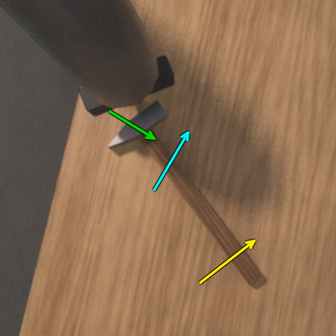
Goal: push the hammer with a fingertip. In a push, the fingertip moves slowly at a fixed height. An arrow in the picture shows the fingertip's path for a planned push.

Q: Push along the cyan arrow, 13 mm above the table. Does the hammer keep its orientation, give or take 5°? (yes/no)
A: no

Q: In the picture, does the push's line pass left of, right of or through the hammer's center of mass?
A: Right of it

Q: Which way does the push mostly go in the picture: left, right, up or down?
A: up

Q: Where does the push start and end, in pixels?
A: From (154, 189) to (187, 132)
